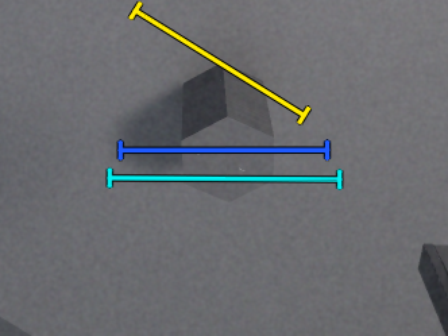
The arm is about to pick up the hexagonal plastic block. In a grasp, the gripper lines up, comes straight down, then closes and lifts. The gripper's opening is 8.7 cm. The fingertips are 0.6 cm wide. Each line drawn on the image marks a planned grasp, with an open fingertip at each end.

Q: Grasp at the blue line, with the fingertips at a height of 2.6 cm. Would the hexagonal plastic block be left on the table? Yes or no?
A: No
